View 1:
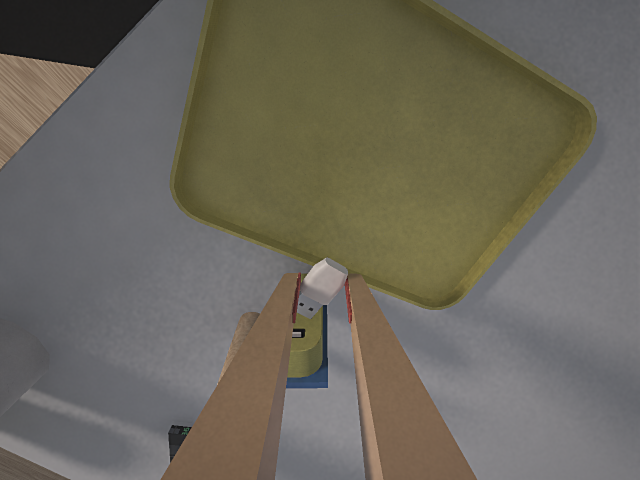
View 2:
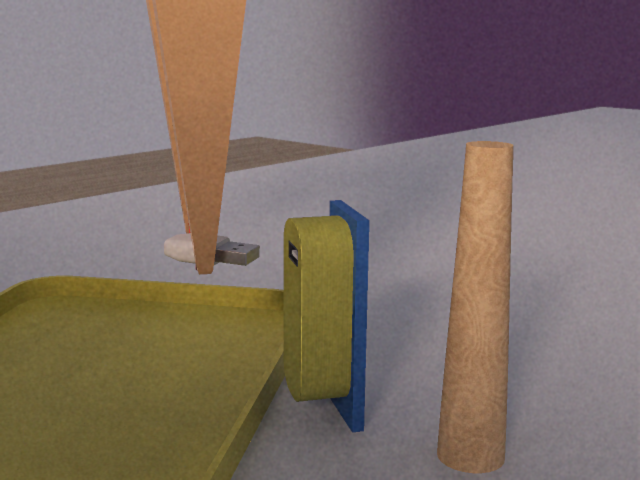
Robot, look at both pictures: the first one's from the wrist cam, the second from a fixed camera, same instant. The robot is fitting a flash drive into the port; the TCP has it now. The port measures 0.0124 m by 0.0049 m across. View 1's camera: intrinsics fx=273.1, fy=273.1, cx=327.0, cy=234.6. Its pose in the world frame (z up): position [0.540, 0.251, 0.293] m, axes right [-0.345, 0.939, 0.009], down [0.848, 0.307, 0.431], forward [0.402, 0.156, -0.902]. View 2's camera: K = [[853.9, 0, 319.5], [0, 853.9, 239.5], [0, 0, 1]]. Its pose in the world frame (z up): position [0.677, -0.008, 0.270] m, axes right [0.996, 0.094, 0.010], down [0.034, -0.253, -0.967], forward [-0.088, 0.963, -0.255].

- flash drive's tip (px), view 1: (300, 311)
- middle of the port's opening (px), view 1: (291, 333)
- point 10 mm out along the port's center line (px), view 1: (289, 317)
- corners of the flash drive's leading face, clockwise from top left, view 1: (290, 302), (311, 313), (310, 319), (289, 309)
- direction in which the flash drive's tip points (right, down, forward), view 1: [-0.55, 0.74, 0.38]
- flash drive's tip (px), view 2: (253, 255)
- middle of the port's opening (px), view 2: (293, 253)
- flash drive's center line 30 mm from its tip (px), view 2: (175, 245)
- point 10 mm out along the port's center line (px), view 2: (264, 255)
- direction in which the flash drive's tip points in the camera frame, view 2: [0.95, 0.11, -0.30]
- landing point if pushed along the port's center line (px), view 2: (289, 253)
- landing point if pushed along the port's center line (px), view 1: (301, 331)

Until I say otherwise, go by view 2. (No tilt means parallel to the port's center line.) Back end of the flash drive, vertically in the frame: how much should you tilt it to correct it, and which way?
10°, down

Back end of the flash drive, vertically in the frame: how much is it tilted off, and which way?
10°, up

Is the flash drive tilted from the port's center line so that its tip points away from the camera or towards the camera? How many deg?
towards, 33°

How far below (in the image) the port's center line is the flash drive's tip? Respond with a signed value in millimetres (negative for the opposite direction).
-0.2

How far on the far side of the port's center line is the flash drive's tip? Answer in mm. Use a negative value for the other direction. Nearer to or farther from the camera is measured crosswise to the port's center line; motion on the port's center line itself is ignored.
+5.3

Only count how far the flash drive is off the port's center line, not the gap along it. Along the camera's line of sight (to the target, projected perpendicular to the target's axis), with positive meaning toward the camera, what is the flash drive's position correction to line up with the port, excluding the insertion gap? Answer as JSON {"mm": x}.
{"mm": 5.3}
